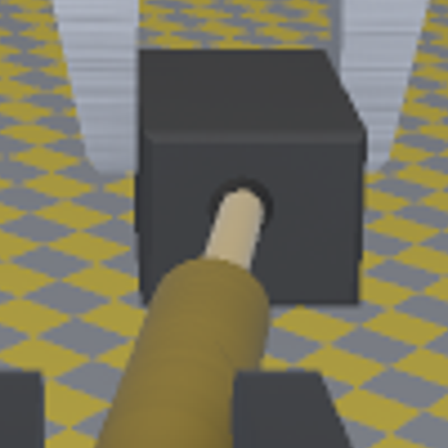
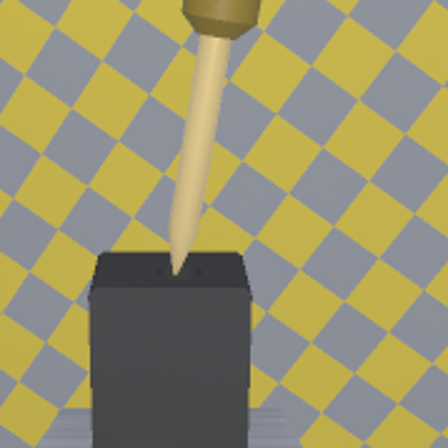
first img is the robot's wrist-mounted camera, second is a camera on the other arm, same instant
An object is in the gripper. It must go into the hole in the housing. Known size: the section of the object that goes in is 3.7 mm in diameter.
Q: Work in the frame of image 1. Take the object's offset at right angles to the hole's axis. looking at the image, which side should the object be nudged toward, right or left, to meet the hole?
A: left

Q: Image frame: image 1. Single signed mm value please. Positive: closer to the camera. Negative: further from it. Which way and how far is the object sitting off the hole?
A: 1.3

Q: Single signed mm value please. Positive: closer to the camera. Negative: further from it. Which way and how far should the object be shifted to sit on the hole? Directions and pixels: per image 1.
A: -1.3

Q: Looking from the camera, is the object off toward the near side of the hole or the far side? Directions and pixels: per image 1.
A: Near side

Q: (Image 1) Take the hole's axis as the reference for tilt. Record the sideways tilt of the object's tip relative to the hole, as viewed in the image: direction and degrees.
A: Right, 9°
